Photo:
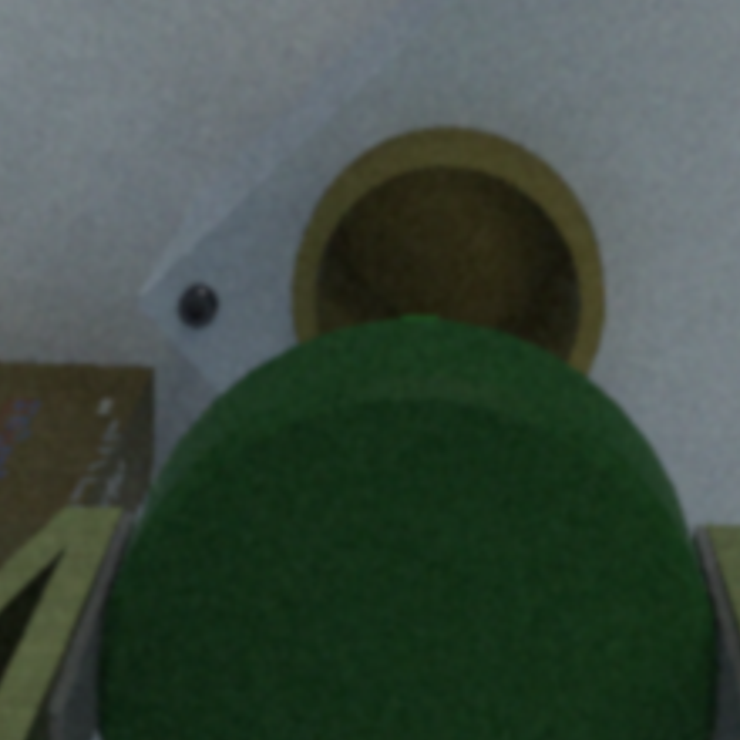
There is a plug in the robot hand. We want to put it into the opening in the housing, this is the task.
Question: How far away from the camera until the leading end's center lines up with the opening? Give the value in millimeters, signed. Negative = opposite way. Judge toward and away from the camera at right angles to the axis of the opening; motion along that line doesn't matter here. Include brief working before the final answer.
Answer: Leading end at [417, 468], opening at [447, 300]
Gap along the axis ≈ 39.2 mm
Pushed straight in, it lands at [448, 252]
Its miss has a component of 47.2 px toward the camera
Scale that way ≈ 8.68 px/mm
Offset = 47.2 / 8.68 = 5.4 mm
Answer: +5.4
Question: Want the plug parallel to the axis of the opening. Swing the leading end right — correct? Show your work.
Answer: Leading end at [417, 468]
20 mm back along its center line: [410, 649]
If it were straight, that would be at [391, 648]
The difference has a component of 18.6 px right
At about 14.22 px/mm, that's 18.6 / 14.22 = 1.3 mm
Its tail end leans asin(1.3 / 20) = 4° that way, so its leading end points left
Answer: Yes
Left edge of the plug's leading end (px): [269, 449]
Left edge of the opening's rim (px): [315, 278]
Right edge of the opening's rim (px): [580, 321]
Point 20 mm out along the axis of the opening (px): [433, 401]
